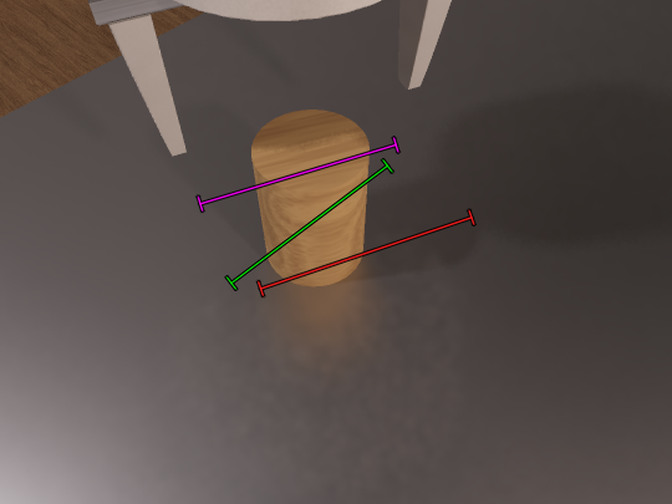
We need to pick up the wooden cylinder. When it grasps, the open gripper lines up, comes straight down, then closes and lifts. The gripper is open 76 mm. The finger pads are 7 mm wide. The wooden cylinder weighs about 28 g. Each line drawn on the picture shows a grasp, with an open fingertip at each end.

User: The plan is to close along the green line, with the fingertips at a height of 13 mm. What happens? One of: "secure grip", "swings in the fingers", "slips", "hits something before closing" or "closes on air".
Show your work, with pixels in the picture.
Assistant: Open fingertips: (231, 283) and (387, 165)
Way in: clear.
The fingers overlap it by 34 mm from their tips.
Width at the pads: 35 mm
Once gripped, the pads press on it head-on.
Weight: about 28 g
Center of mass: (312, 202), 1 mm horizontally from the middle of where it's gripped
The pads can hold that.
Answer: secure grip
